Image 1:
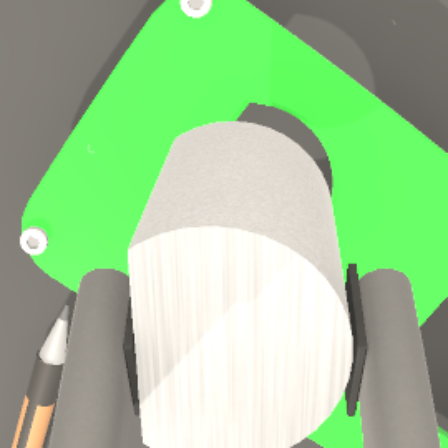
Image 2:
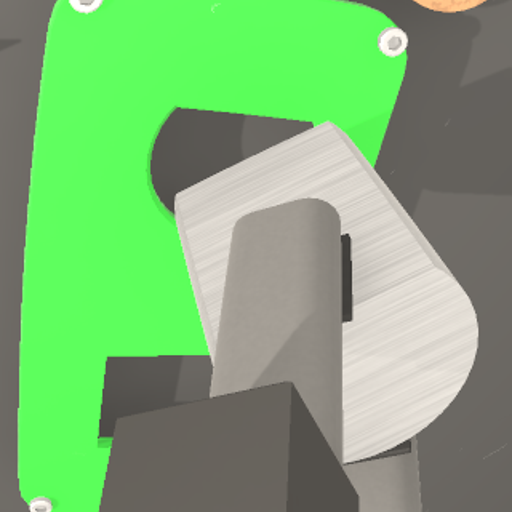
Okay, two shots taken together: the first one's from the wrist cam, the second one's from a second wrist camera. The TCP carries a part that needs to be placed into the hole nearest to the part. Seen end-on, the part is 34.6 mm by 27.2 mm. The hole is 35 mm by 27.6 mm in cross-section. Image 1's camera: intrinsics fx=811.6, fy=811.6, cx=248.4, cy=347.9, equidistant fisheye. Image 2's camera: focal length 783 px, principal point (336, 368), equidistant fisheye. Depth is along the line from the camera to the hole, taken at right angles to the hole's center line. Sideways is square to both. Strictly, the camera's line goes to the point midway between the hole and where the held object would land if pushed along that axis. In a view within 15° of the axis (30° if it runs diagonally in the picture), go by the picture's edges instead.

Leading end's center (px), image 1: (233, 216)
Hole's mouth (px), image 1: (247, 188)
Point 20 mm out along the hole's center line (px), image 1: (247, 221)
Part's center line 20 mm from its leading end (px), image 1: (226, 265)
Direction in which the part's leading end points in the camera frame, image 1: [0.04, -0.52, 0.86]
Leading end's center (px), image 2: (273, 201)
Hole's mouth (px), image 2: (238, 162)
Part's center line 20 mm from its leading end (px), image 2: (302, 262)
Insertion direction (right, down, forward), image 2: [-0.35, -0.63, 0.69]
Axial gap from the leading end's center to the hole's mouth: 23 mm
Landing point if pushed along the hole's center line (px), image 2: (240, 148)
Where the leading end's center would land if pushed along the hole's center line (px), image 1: (235, 180)
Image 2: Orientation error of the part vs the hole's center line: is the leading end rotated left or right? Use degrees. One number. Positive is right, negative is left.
3
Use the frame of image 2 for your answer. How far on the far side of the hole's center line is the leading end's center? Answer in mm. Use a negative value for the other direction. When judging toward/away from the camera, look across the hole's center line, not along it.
-2
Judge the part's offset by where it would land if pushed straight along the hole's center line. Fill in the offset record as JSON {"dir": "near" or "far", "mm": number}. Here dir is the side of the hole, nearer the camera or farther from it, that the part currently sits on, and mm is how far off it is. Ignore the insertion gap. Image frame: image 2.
{"dir": "near", "mm": 2}
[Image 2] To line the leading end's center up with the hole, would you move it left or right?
Left
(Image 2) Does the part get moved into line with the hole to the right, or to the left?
left
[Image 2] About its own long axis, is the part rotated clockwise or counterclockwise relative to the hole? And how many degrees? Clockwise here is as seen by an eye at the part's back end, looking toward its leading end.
36° counterclockwise
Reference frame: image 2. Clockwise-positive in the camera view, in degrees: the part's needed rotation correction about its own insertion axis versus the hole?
36°
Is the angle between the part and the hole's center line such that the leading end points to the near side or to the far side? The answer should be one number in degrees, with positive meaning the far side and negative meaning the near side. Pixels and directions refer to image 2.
2
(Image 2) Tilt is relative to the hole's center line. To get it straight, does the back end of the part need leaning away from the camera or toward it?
Away from the camera
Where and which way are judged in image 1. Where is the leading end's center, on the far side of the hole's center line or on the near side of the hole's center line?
Near side
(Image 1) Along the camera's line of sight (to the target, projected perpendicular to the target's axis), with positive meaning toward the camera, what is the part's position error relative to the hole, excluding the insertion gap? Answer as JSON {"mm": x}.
{"mm": 2}
